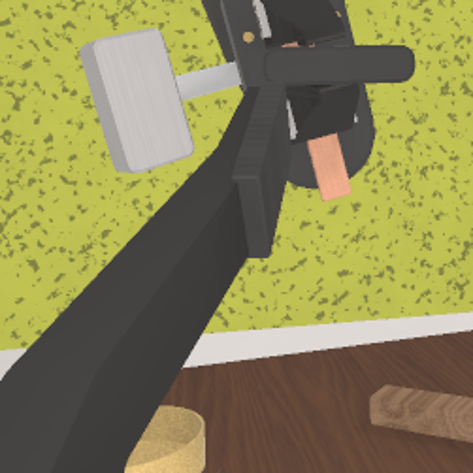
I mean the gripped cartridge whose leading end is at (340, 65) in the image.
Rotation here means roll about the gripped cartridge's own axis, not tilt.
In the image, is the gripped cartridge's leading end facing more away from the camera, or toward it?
toward
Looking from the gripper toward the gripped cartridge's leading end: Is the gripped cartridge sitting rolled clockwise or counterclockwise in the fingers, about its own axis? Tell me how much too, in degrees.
counterclockwise, 12 deg
